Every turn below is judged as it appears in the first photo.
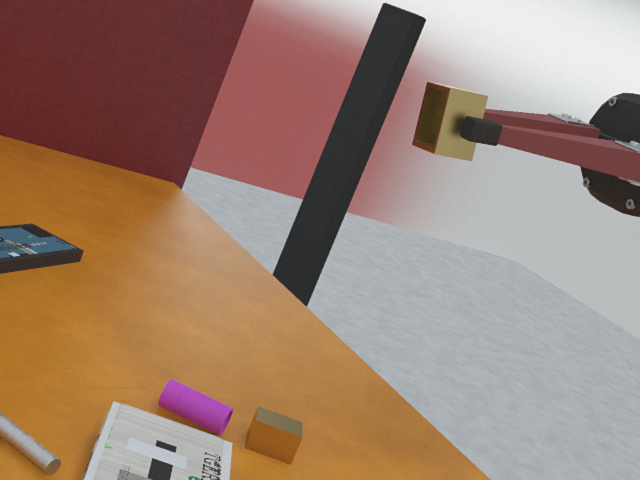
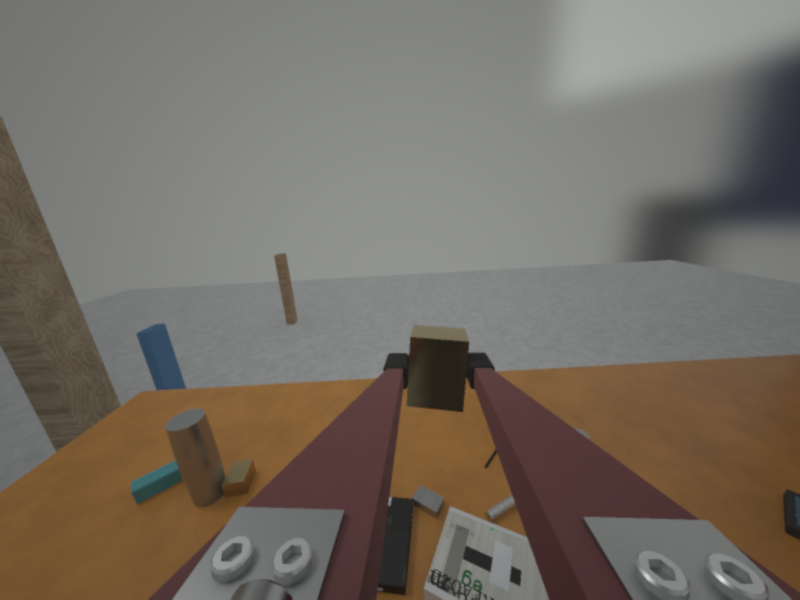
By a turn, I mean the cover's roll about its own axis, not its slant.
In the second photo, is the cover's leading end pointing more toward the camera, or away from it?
away
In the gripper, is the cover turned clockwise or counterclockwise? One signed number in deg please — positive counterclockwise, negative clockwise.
+5
